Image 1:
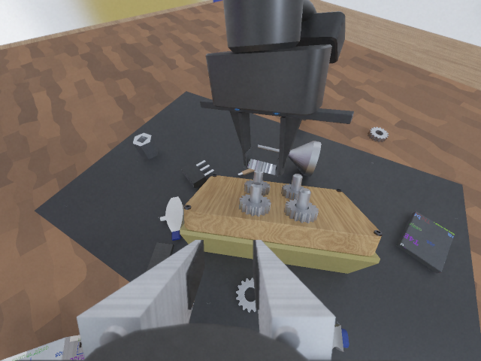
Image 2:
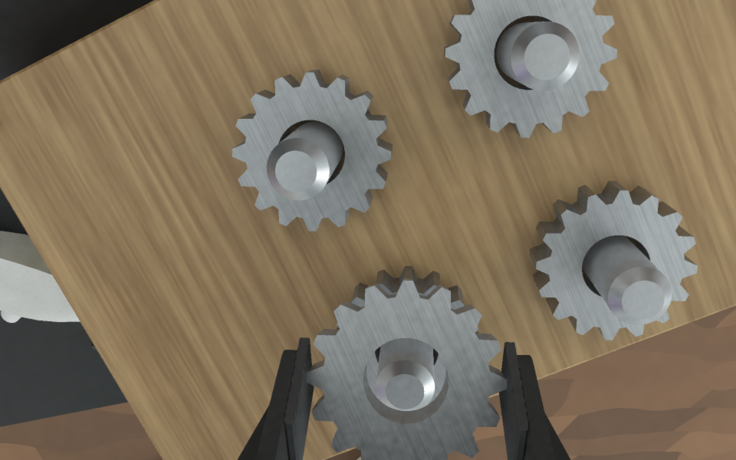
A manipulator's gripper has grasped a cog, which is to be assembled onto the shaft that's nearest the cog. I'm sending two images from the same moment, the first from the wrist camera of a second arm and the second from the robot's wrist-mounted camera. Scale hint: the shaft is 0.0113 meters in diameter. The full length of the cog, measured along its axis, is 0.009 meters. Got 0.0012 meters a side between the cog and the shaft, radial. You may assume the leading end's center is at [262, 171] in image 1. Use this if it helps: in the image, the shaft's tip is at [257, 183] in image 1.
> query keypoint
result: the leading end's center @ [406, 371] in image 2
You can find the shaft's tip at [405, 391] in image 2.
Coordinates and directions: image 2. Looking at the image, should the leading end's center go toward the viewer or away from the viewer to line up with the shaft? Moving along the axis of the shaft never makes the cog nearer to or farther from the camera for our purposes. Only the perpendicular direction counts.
Away
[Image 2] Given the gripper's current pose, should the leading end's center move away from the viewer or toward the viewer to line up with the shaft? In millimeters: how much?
Away, 9 mm
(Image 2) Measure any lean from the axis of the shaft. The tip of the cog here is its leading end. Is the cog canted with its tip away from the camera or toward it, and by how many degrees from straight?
Tip away from the camera, 17°
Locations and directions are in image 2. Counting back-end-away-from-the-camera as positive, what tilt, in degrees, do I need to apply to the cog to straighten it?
17 degrees
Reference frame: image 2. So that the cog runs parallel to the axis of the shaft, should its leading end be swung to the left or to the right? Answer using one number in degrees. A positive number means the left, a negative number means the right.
0
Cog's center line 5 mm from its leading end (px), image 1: [264, 166]
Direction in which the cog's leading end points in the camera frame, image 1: [-0.25, 0.96, 0.10]
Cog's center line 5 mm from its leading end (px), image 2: [405, 376]
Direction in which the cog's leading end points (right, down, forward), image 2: [0.05, 0.03, 1.00]
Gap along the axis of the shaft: 10 mm
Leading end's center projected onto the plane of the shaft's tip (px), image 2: [406, 346]
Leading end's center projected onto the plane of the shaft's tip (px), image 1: [261, 181]
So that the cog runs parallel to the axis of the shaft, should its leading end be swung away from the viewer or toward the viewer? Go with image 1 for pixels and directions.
Away
